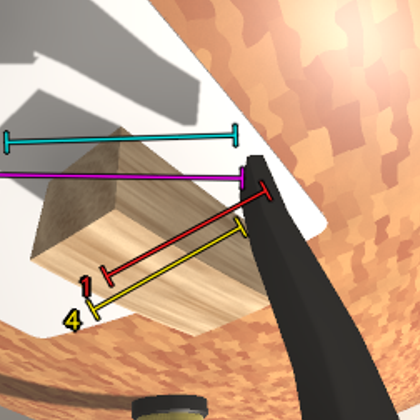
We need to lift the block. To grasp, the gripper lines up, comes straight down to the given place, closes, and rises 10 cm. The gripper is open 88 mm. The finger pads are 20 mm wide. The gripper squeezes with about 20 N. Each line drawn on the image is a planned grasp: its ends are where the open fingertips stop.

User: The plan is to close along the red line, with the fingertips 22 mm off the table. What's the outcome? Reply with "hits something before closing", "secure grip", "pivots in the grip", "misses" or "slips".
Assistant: secure grip
